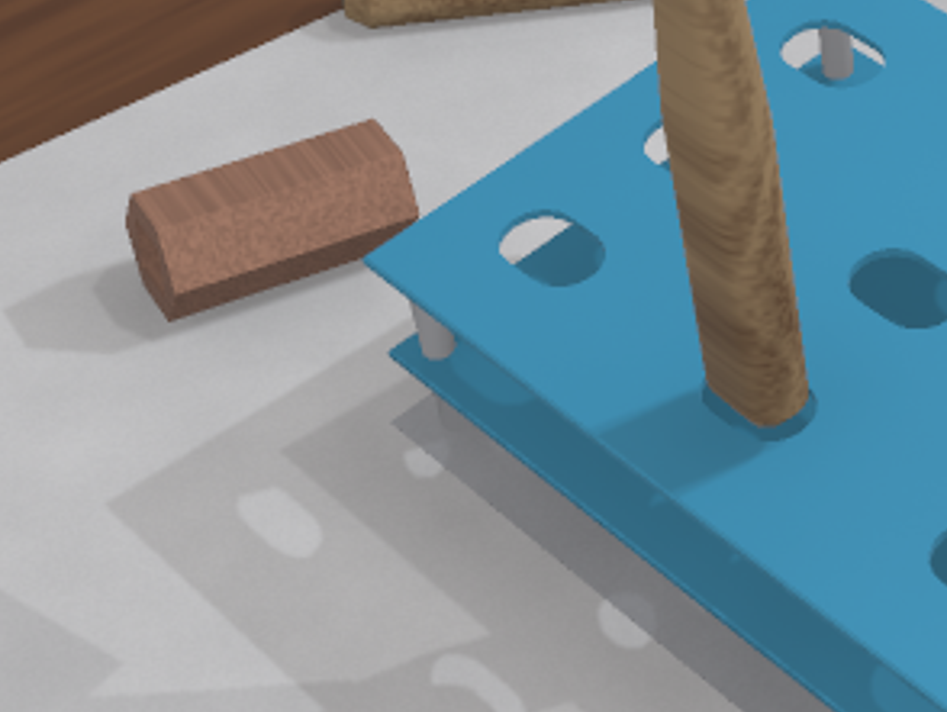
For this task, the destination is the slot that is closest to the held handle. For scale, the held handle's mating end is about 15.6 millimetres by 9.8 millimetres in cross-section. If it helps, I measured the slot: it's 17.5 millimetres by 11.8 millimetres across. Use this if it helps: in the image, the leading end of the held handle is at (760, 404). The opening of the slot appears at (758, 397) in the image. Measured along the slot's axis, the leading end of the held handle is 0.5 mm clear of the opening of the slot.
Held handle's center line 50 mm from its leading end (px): (717, 124)
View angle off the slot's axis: 43°
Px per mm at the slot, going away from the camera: 5.4
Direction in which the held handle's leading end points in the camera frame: [0.11, 0.70, 0.71]
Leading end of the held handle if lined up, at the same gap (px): (757, 395)
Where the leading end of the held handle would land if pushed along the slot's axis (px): (760, 407)
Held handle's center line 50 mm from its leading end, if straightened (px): (717, 124)
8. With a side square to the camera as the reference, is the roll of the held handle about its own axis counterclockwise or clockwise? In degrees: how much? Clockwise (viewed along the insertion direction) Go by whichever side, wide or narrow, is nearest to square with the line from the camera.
Counterclockwise, 36°
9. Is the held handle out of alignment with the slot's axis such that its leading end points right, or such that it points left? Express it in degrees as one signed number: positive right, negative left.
0
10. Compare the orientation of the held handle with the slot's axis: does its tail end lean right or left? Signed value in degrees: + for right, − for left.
0
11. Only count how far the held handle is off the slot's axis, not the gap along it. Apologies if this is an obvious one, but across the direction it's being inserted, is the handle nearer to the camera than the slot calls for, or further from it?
nearer
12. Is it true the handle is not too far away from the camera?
Yes
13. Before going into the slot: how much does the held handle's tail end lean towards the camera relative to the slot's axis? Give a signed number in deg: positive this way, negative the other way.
0
